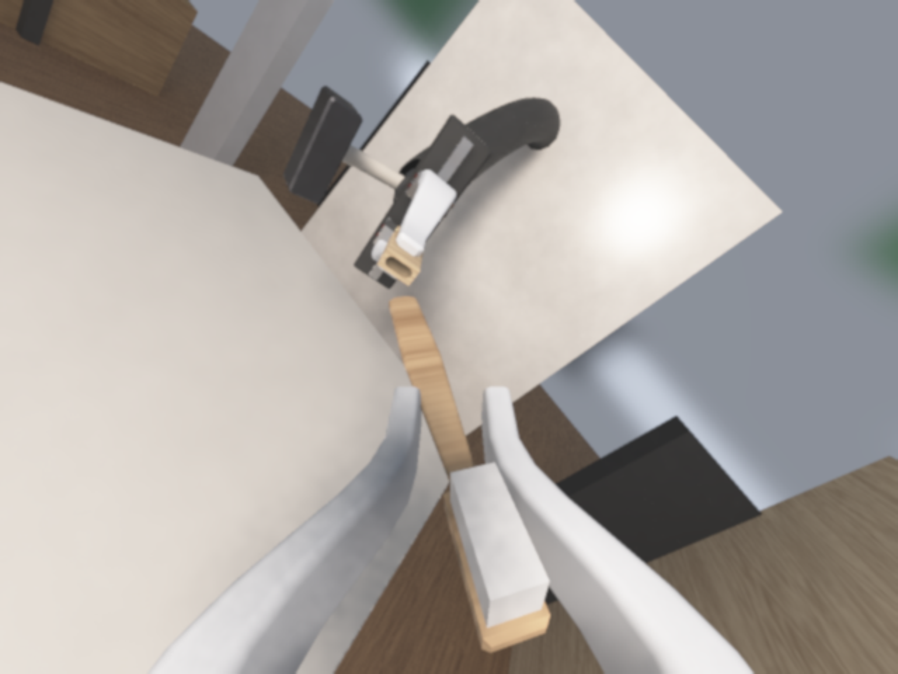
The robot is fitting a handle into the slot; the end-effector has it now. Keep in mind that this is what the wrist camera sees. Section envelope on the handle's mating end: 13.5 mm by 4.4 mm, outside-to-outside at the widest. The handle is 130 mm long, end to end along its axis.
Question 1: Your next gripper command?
Tilt the handle's back end 13° left and 8° farther from the camera, pivoting on its leading end. Roll it 38° clockwise, as seen from its back end. Shift the handle 5.7 mm left and 2.1 mm closer to the camera. Then slide it straight in.
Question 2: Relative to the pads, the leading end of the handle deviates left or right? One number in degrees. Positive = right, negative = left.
-15
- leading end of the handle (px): [401, 299]
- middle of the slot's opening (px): [398, 267]
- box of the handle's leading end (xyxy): [393, 296, 410, 302]
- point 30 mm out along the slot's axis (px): [390, 292]
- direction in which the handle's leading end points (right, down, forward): [-0.26, -0.49, 0.83]
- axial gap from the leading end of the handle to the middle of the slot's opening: 29.9 mm
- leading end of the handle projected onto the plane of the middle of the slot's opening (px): [408, 274]
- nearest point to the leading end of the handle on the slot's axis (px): [391, 291]
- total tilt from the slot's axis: 15°
